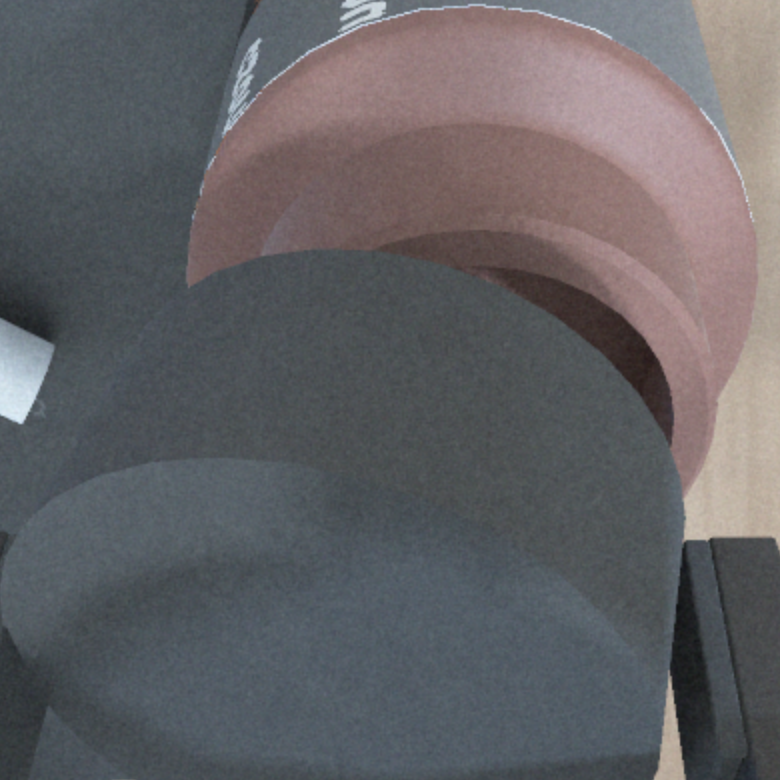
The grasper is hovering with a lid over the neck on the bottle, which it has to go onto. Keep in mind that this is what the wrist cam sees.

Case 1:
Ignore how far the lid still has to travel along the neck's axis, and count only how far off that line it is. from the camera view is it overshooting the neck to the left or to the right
to the left
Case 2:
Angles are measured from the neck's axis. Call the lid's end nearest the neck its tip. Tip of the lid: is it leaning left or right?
Right.
